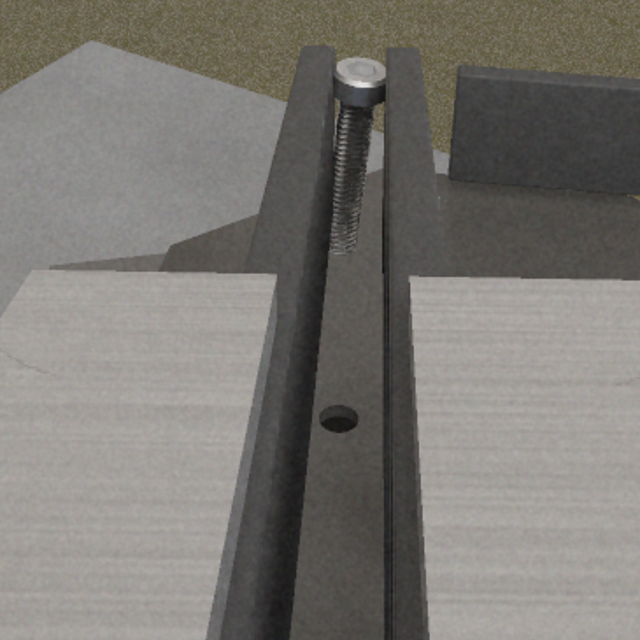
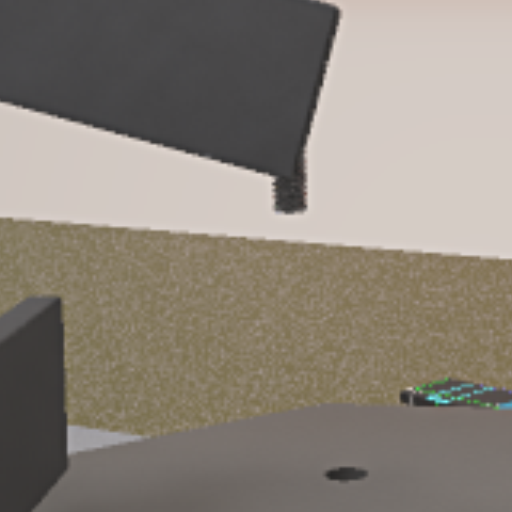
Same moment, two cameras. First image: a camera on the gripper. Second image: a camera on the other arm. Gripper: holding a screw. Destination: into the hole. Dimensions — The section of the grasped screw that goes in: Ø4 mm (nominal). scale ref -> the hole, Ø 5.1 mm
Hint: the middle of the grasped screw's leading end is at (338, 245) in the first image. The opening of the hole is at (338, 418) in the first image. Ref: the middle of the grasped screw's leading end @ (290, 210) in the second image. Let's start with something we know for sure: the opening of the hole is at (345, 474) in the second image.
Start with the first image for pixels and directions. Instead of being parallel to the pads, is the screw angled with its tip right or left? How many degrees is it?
6° left

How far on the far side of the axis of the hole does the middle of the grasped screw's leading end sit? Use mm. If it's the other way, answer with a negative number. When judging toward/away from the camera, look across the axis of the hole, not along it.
-5.9
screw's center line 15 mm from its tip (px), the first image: (353, 132)
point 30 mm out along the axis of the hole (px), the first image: (346, 220)
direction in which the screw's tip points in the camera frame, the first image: [-0.12, 0.88, 0.45]
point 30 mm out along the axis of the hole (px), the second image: (343, 217)
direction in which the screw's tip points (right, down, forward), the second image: [-0.01, 0.97, 0.26]
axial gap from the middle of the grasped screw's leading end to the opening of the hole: 30.7 mm
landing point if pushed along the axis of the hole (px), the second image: (294, 473)
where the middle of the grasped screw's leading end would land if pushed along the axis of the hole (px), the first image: (331, 452)
